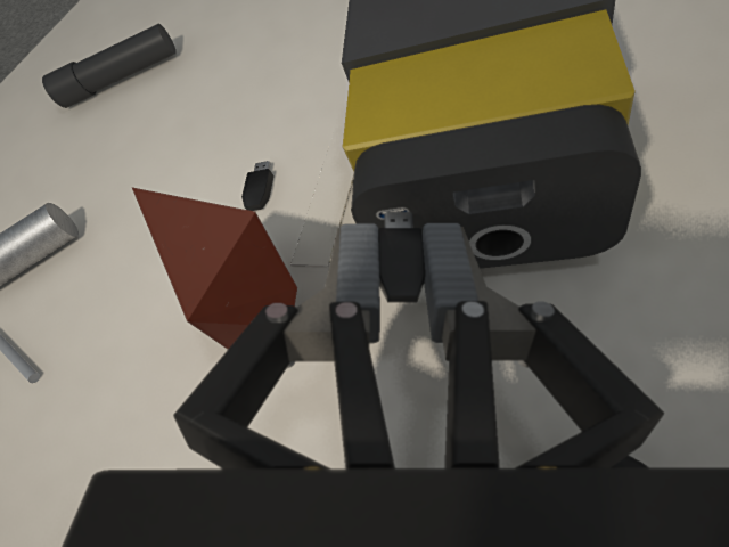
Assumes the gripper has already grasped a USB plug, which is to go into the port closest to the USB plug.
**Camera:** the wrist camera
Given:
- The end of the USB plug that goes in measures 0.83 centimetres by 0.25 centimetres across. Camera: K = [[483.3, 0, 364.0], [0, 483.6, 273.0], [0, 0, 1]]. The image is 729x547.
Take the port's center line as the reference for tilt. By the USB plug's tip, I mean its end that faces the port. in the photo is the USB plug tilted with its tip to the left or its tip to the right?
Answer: left

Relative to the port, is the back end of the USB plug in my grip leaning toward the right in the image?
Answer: Yes

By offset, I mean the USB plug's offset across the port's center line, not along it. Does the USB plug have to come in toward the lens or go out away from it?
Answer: out

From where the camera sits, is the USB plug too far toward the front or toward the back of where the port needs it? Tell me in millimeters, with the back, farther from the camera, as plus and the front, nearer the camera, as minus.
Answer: -3.7 mm

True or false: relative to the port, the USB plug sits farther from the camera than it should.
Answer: False

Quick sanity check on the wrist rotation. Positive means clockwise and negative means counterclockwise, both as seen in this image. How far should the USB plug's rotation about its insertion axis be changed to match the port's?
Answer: -16°

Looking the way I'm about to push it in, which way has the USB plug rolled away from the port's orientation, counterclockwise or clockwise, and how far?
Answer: Clockwise, 16°.

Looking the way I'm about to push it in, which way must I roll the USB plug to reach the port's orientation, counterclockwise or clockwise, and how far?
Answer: Counterclockwise, 16°.

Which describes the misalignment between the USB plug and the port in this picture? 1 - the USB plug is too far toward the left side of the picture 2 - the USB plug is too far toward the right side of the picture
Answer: 2
